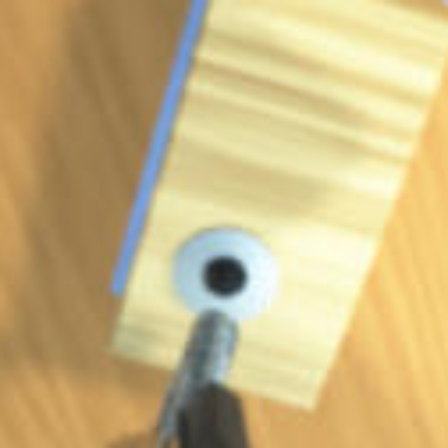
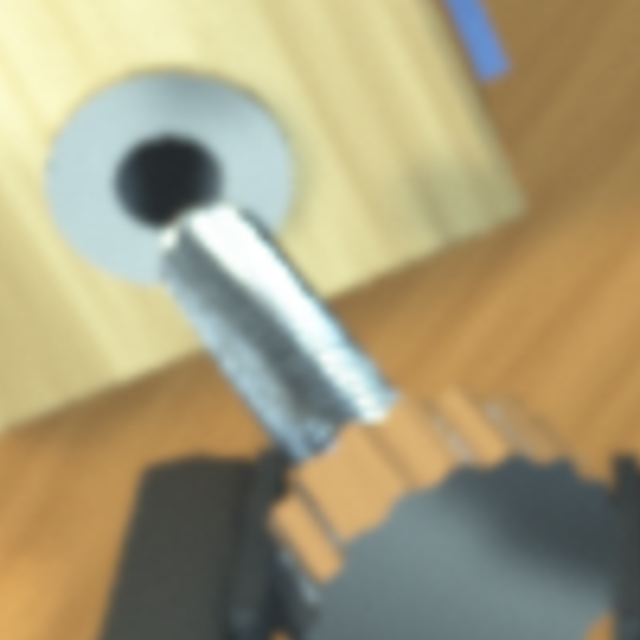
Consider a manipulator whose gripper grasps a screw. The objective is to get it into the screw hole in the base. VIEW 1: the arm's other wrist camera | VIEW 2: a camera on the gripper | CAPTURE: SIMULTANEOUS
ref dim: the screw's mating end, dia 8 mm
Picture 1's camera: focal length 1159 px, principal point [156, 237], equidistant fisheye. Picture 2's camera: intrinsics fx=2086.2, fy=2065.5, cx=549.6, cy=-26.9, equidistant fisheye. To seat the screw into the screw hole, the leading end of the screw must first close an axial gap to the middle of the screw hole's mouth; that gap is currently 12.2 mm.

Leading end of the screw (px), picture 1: [217, 326]
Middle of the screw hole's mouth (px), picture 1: [224, 277]
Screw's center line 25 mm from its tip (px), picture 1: [178, 436]
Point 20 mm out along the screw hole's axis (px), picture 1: [216, 333]
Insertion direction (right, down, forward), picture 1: [0.11, -0.42, 0.90]
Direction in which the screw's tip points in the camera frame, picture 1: [0.27, -0.61, 0.74]
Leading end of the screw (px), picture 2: [211, 251]
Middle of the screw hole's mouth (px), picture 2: [169, 183]
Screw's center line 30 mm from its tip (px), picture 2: [396, 501]
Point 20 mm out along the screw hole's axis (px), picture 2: [181, 337]
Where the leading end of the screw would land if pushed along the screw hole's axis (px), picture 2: [202, 162]
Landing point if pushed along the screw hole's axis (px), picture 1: [222, 292]
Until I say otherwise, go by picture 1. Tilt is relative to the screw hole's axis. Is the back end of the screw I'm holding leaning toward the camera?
No.
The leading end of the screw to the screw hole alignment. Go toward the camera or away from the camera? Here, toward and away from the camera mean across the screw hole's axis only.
Toward
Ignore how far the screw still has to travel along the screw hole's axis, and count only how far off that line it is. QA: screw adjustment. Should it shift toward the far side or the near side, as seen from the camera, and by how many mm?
Near side, 3 mm
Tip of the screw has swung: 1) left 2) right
2
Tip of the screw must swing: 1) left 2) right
1
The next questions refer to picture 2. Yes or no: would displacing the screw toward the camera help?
No
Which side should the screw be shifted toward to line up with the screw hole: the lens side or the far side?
the far side
